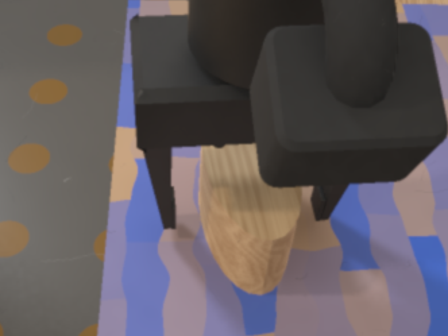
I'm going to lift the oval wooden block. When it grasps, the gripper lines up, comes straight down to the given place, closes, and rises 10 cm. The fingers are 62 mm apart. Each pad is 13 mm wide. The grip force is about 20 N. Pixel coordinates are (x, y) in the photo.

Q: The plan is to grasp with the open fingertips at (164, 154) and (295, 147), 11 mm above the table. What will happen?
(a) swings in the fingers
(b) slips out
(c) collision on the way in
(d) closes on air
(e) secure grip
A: e
